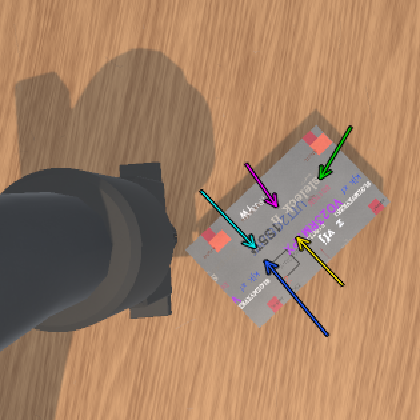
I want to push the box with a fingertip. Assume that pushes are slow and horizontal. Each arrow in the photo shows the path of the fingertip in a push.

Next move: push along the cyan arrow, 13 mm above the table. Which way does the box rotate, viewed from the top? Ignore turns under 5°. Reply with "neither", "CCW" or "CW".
CCW
